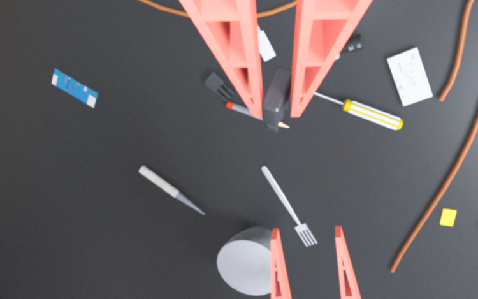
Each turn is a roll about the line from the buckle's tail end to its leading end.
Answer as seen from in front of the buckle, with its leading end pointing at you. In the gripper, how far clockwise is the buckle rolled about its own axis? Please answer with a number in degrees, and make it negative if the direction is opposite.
-21
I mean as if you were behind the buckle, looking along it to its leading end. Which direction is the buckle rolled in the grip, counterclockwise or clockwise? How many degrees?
Clockwise, 21°
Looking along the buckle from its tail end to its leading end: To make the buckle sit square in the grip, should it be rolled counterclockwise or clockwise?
Counterclockwise
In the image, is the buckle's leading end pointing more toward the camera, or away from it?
Away
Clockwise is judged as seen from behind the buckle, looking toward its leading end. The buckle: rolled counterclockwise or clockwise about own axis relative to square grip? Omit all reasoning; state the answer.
Clockwise
